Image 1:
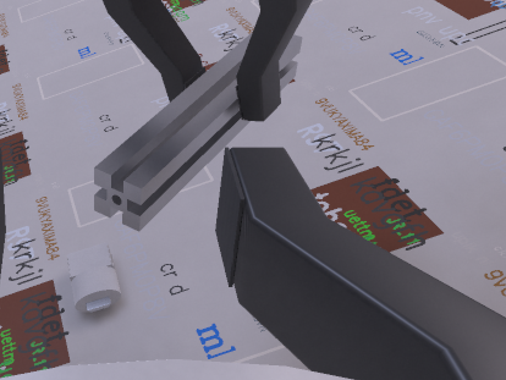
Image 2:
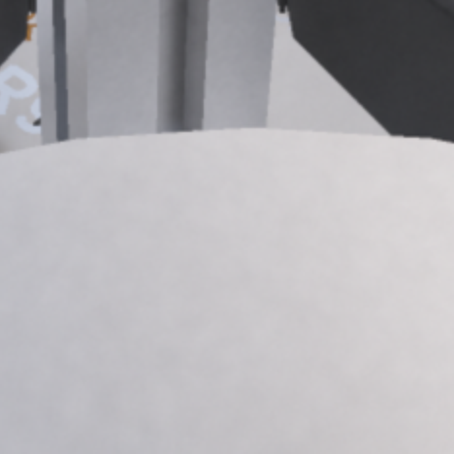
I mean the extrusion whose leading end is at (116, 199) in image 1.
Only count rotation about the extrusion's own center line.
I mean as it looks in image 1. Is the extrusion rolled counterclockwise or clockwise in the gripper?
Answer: clockwise

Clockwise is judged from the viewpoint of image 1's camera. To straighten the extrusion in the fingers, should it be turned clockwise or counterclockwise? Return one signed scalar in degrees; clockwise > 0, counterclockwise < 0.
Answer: -18
